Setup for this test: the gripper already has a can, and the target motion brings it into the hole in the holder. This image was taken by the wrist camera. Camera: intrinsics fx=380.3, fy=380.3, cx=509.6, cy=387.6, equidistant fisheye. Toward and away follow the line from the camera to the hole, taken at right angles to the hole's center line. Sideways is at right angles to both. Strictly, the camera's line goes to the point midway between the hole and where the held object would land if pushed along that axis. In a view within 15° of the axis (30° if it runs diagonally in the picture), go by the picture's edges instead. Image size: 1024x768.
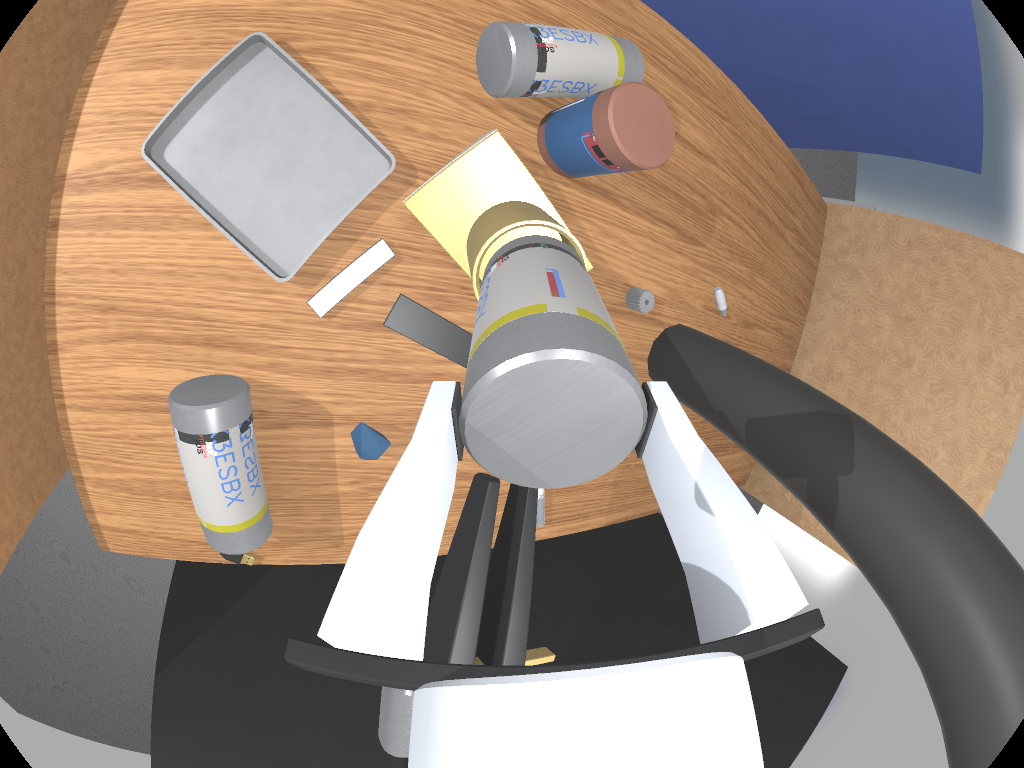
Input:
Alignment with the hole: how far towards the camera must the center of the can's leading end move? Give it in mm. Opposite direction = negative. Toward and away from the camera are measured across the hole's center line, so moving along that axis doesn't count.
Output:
2.4
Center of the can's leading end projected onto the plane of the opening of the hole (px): (533, 280)
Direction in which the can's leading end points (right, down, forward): [0.00, -0.62, 0.79]
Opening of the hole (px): (532, 277)
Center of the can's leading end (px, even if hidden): (535, 284)
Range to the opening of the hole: 23.0 cm
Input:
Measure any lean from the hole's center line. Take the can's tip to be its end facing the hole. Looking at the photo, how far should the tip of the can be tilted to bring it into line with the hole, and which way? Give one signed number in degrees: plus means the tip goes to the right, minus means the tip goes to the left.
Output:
-8°
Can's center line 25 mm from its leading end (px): (538, 302)
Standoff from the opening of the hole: 5.6 mm
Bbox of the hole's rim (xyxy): [479, 226, 581, 323]
